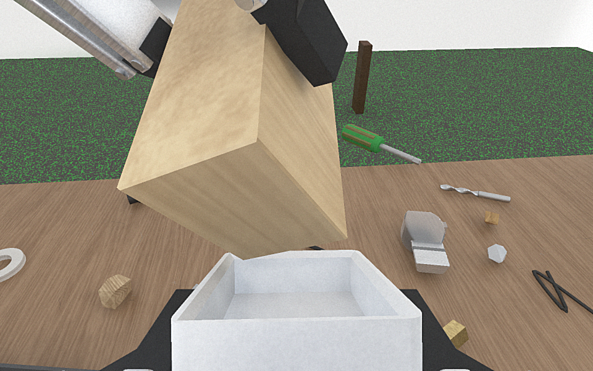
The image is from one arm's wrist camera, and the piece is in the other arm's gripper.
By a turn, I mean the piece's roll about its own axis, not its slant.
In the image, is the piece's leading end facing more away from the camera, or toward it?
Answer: Toward
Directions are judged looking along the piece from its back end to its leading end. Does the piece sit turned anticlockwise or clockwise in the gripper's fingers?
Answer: Anticlockwise
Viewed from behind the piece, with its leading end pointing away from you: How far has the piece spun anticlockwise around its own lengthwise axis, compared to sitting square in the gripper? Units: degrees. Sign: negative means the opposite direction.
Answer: 11
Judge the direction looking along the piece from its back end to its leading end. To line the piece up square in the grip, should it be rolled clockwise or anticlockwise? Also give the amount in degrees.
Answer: Clockwise, 11°
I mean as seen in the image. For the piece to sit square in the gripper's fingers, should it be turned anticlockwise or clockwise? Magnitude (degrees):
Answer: Anticlockwise, 11°
